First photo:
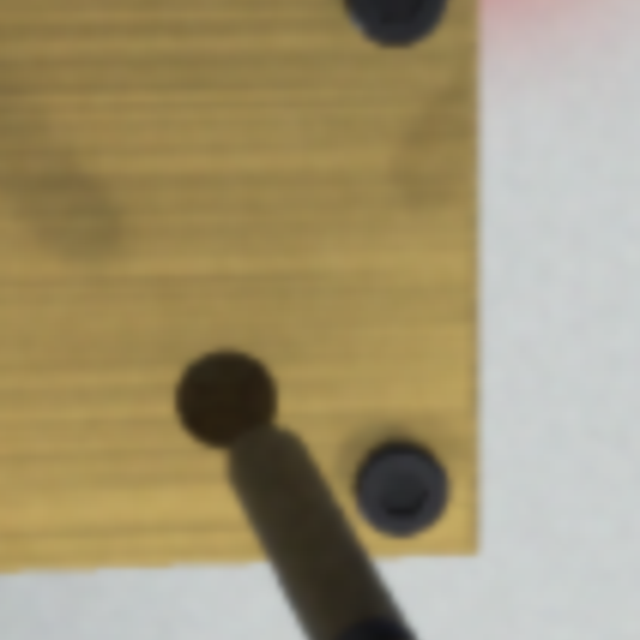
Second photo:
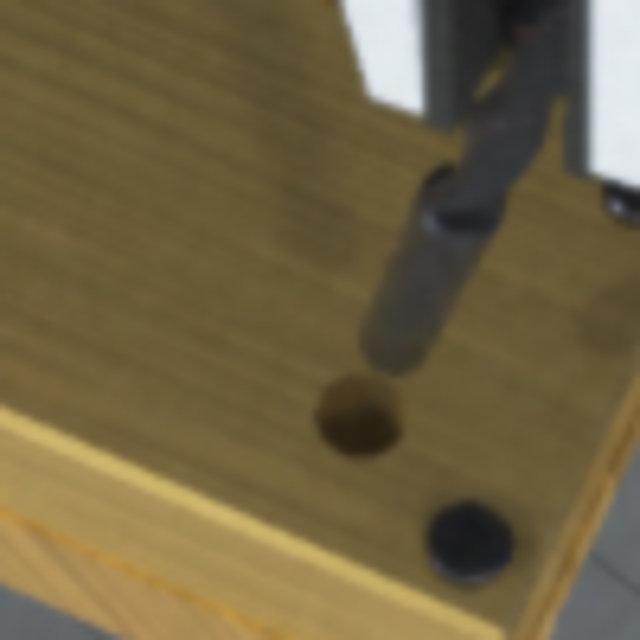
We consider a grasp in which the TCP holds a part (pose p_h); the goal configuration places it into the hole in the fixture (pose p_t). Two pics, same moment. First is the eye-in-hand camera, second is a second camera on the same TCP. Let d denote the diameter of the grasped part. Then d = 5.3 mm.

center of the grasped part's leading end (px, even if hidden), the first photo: [266, 462]
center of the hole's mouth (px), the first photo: [226, 400]
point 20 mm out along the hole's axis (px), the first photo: [241, 494]
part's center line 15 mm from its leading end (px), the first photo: [320, 563]
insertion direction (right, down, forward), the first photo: [-0.14, -0.43, 0.89]
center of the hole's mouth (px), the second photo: [361, 415]
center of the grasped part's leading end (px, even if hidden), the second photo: [393, 341]
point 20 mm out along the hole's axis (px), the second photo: [374, 290]
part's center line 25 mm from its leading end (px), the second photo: [453, 218]
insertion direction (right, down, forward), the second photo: [-0.05, 0.35, 0.94]
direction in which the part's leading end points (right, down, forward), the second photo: [-0.14, 0.20, 0.97]
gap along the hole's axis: 13.9 mm
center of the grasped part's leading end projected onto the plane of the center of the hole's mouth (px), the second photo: [383, 425]
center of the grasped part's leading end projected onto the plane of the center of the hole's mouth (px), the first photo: [254, 399]

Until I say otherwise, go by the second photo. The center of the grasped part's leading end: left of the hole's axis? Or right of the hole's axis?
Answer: right

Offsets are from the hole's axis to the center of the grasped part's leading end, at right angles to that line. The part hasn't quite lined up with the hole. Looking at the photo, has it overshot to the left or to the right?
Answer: It has overshot to the right.

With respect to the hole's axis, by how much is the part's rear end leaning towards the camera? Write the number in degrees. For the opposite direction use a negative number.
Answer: 8

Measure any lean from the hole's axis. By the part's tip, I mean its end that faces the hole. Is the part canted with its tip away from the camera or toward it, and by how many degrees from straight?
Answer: Tip away from the camera, 8°

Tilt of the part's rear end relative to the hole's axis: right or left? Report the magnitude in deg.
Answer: 6° right

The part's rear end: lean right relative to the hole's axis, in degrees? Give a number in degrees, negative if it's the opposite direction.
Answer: 6
